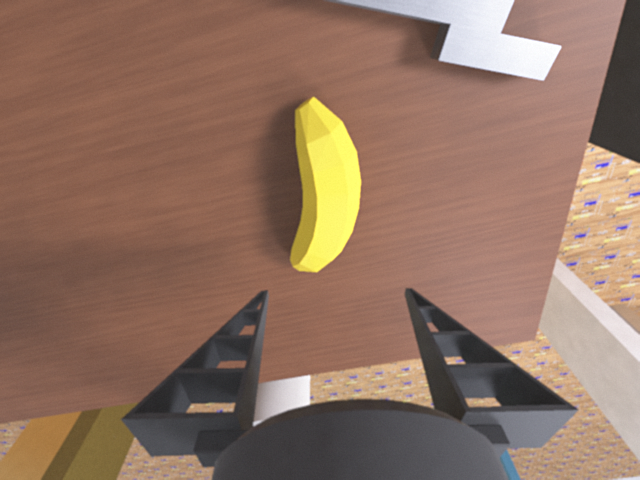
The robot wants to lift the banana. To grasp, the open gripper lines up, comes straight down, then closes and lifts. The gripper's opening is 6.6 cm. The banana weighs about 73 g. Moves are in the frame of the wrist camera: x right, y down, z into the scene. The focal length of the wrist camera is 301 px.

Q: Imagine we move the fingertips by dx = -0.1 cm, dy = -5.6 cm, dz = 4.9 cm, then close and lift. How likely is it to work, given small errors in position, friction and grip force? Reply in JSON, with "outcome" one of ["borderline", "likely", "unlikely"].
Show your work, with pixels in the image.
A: Open fingertips: (279, 192) and (382, 191)
Their height above the table: 1.1 cm
Way in: clear.
The fingers overlap it by 2.0 cm from their tips.
Width at the pads: 3.5 cm
Once gripped, the pads press on it head-on.
Weight: about 73 g
Center of mass: (324, 205), 0.9 cm horizontally from the middle of where it's gripped
The pads can hold that.
Answer: {"outcome": "likely"}
